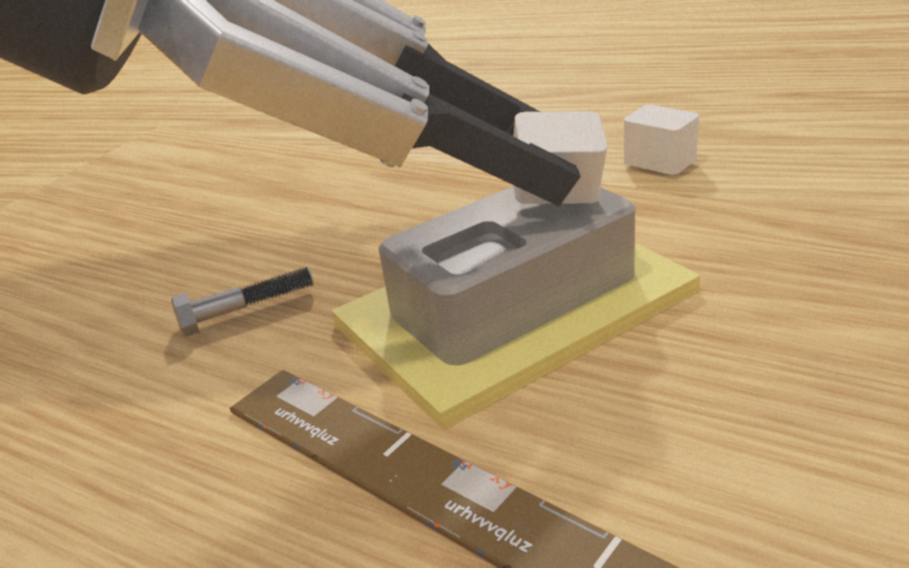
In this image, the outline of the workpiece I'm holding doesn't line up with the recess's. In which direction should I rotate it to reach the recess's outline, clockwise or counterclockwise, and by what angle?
Counterclockwise, 33°.

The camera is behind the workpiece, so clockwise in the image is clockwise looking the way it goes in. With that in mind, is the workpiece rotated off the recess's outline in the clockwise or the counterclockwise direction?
It's rotated off in the clockwise direction.

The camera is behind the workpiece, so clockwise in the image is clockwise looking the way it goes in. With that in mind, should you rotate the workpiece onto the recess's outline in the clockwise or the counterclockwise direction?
Rotate it in the counterclockwise direction.

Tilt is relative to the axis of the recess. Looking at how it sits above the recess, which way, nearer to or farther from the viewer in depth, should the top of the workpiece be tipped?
Away from the viewer

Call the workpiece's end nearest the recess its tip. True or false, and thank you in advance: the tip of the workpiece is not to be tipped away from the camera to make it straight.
True

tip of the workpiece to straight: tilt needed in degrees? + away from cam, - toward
-14°

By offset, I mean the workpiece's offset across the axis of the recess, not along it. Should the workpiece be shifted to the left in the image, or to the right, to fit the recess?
It should be shifted to the left.

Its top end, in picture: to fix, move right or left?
left

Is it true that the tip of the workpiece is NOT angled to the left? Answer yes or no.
no

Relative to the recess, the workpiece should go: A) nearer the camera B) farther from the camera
A

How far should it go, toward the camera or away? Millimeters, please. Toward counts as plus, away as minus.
+24.9 mm

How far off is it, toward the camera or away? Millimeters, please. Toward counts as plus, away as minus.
-24.9 mm
